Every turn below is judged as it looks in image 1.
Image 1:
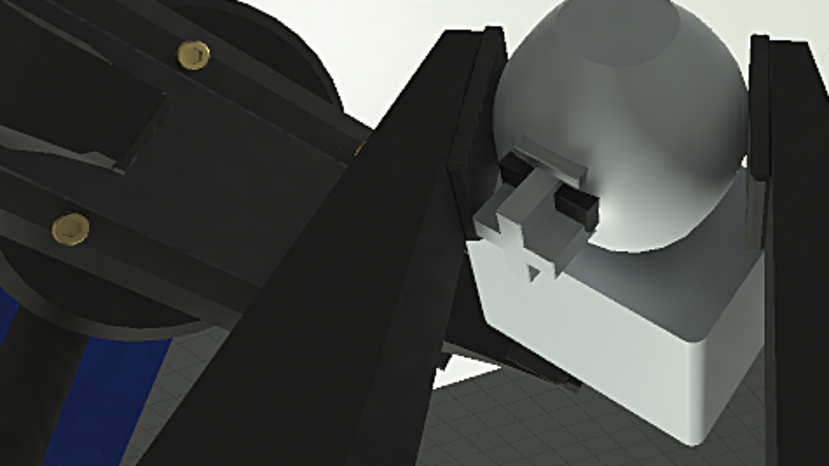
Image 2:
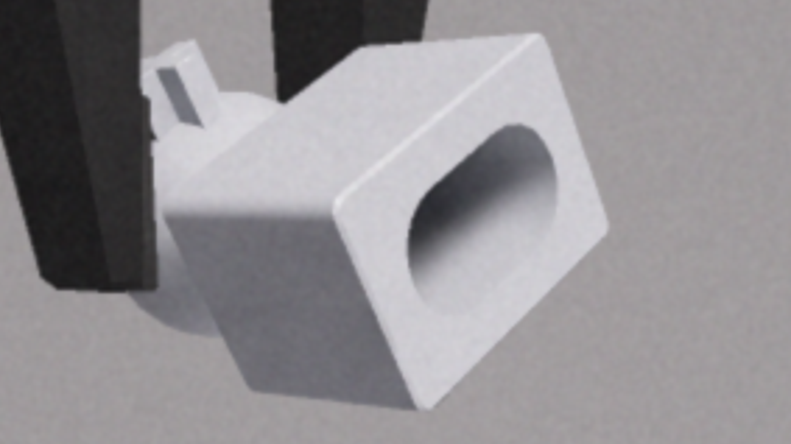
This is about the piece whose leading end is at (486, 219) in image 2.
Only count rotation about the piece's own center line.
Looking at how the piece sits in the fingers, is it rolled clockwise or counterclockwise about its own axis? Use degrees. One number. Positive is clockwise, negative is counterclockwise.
+30

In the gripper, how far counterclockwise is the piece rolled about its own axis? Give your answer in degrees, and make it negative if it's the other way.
-30
